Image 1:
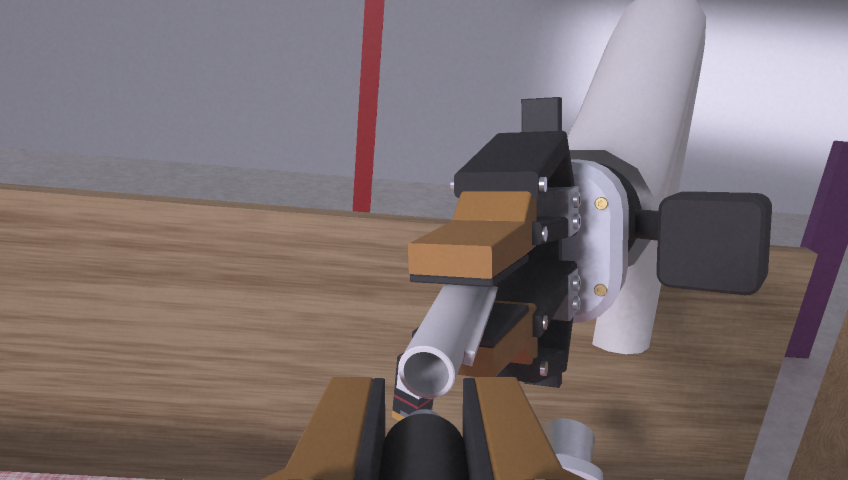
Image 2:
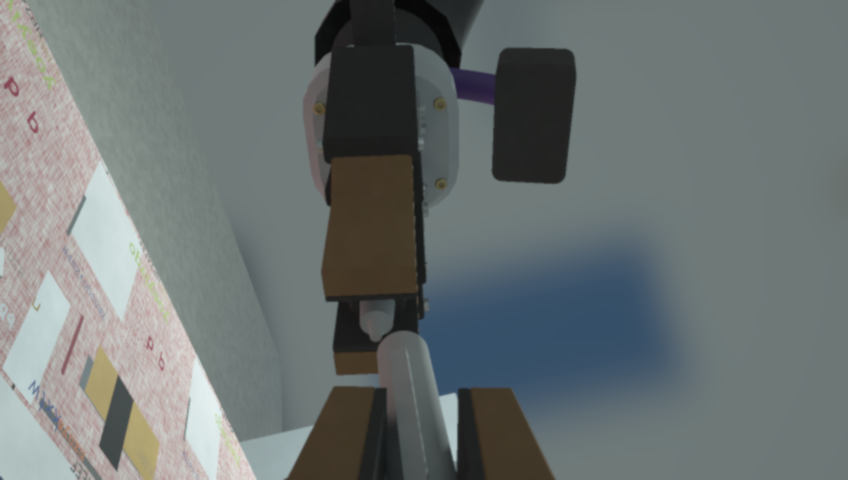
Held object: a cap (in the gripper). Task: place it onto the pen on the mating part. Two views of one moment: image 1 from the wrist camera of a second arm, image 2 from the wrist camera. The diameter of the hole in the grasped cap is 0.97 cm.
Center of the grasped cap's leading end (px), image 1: [426, 373]
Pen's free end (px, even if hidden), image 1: [424, 416]
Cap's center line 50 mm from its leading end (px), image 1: [466, 290]
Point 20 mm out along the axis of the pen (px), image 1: [424, 376]
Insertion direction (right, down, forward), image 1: [0.00, 0.19, -0.98]
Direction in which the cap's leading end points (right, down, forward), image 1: [-0.23, 0.27, -0.94]
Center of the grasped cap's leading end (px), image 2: [402, 353]
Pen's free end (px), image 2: [375, 337]
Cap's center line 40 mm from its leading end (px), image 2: [420, 468]
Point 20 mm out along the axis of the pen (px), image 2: [372, 399]
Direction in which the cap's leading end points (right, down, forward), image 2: [-0.11, -0.35, 0.93]
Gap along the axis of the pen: 6 mm
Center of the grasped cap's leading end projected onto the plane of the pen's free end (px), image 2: [402, 335]
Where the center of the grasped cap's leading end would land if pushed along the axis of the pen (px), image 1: [426, 385]

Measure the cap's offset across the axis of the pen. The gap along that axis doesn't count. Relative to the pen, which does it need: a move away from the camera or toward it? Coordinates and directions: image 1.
away

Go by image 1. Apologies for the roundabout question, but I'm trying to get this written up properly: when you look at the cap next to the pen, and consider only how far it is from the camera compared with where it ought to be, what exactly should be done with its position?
Move it farther from the camera

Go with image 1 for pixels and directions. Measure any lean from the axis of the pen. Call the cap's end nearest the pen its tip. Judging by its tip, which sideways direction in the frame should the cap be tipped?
Right

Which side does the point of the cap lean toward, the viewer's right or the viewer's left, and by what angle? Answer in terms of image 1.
The viewer's left, 13.3°

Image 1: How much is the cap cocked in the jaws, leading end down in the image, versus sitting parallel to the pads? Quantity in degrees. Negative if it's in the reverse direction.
6.5

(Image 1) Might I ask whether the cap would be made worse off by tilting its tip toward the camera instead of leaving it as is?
No

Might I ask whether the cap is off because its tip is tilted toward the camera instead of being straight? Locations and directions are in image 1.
No

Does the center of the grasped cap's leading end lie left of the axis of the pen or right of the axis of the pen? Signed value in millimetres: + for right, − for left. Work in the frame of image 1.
0
